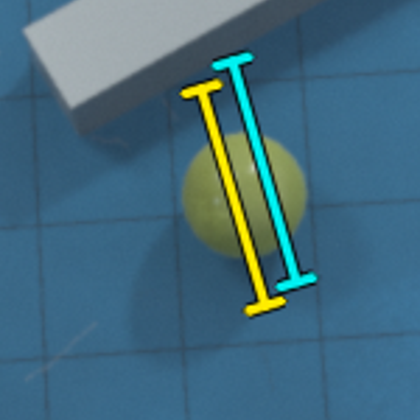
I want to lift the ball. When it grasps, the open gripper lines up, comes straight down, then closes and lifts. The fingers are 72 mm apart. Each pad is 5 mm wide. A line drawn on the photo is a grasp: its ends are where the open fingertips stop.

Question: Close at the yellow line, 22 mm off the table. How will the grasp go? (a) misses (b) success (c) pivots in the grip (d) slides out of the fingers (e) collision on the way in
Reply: b
